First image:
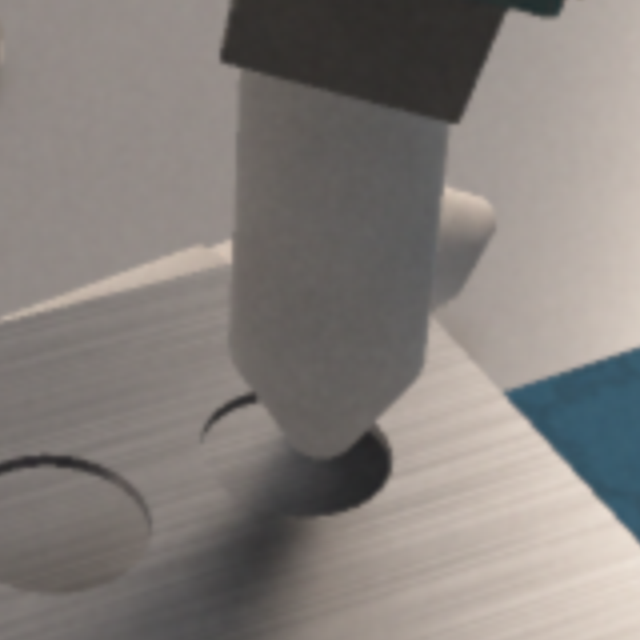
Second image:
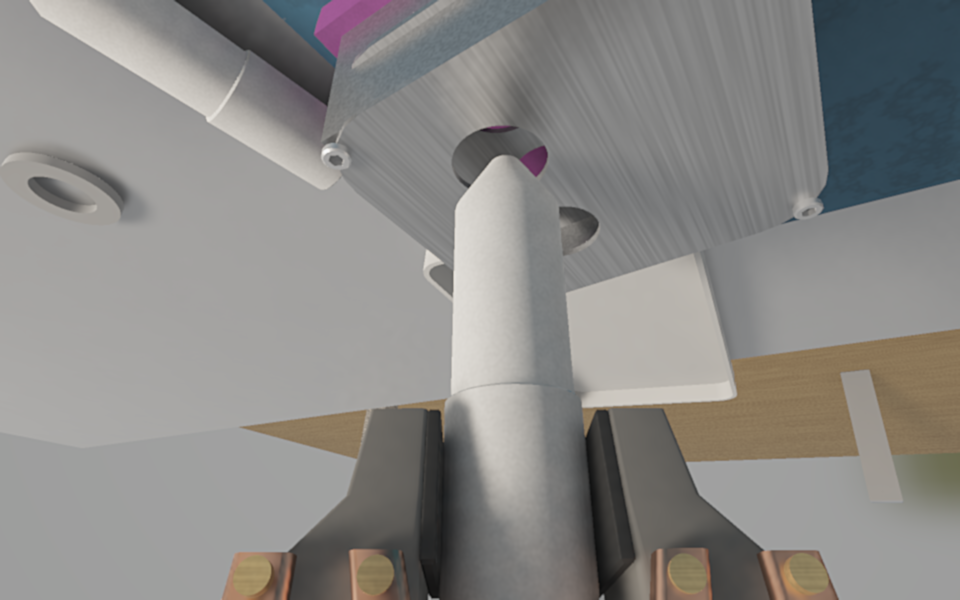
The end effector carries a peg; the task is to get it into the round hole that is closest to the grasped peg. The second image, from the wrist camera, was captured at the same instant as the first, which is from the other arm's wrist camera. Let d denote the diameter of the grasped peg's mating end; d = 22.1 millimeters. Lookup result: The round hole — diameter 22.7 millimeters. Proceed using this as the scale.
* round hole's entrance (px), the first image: (296, 451)
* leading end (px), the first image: (320, 437)
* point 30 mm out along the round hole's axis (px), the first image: (325, 246)
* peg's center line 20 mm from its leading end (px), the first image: (330, 300)
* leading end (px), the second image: (505, 166)
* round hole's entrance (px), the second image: (500, 163)
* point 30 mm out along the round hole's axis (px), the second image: (504, 270)
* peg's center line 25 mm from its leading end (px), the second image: (508, 260)
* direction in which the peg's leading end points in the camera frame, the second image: [0.00, -0.89, 0.45]
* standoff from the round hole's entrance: 3 mm
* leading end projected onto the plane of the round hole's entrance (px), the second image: (504, 155)
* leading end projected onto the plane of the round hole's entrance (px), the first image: (317, 459)

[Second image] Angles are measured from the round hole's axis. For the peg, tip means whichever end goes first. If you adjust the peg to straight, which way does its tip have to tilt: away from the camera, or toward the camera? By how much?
Away from the camera, 3 degrees

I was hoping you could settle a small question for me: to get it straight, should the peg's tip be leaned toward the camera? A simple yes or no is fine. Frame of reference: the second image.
No

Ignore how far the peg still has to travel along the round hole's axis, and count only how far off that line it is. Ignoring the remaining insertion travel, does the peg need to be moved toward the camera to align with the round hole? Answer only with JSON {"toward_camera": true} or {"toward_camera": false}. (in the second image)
{"toward_camera": false}

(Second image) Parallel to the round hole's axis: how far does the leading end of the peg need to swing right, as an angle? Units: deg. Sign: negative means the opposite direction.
-1

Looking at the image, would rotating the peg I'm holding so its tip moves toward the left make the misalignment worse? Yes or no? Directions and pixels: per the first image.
No

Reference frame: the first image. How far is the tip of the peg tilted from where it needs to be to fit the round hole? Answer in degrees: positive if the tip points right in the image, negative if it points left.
+3°
